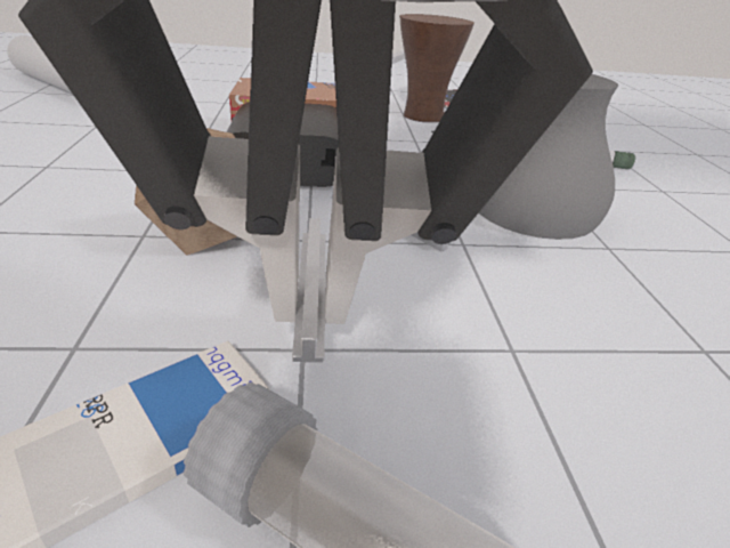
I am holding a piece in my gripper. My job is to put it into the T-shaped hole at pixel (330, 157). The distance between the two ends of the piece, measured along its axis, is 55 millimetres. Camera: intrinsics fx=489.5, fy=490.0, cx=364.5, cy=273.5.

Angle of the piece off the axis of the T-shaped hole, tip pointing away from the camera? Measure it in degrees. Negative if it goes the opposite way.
0

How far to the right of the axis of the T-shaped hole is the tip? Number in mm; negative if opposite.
-5.1

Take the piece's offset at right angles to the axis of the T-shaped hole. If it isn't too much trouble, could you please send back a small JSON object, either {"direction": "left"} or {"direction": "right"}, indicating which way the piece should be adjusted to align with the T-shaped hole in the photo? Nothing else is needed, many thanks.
{"direction": "right"}

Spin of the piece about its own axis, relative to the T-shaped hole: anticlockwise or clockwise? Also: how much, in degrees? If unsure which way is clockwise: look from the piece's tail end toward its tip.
Clockwise, 2 degrees

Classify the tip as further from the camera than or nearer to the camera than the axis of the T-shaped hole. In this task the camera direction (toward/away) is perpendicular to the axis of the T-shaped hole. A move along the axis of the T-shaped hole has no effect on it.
Nearer

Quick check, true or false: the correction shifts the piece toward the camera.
False

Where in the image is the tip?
(314, 228)

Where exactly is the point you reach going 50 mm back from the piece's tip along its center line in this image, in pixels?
(309, 335)

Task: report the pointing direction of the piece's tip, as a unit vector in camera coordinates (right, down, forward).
[-0.06, -0.56, 0.83]

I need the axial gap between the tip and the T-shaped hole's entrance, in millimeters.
71.1 mm

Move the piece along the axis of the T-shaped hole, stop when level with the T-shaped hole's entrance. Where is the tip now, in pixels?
(318, 148)

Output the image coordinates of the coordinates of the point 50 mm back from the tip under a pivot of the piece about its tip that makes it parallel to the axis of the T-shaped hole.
(309, 335)

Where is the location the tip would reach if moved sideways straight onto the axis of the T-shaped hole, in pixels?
(330, 239)
